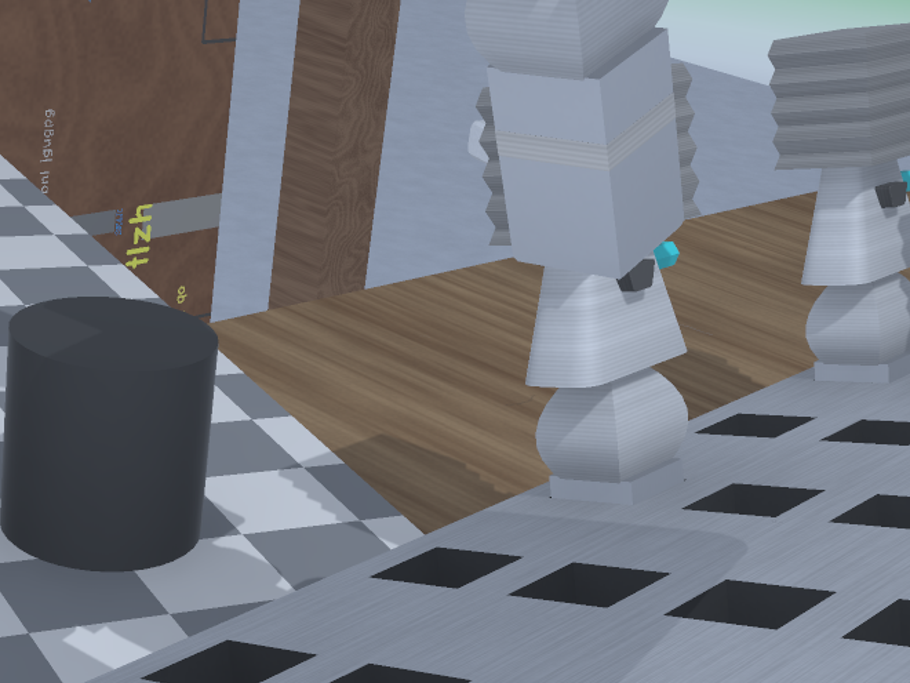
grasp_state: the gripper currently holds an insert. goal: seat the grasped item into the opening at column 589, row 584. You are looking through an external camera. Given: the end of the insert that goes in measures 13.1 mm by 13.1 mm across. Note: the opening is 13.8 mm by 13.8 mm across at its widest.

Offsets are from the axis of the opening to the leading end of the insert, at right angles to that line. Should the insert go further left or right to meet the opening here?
left
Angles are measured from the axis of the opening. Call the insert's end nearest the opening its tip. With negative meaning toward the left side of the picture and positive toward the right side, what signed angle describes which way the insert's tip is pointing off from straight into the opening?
+1.9°
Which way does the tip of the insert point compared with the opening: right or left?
Right
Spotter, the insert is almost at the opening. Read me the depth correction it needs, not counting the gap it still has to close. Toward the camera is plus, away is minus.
-10.0 mm
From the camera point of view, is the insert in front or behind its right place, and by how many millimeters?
In front, 10.0 mm
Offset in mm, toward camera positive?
10.0 mm
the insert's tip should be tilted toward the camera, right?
yes
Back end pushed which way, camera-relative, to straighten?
Away from the camera.
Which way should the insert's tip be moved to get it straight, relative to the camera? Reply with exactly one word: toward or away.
toward
